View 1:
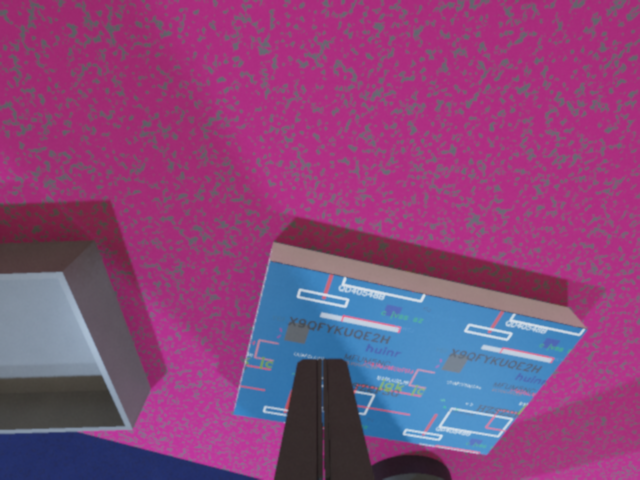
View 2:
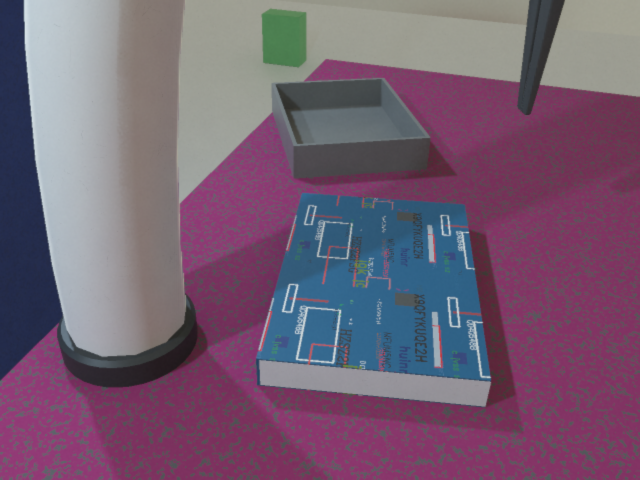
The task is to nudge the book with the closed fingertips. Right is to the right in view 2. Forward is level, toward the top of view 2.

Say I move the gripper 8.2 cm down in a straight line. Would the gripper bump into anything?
No.
